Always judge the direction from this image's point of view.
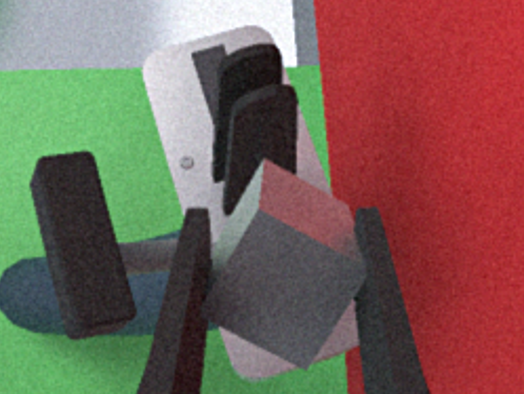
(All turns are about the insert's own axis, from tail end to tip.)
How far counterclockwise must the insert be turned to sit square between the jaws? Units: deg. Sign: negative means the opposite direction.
29.7
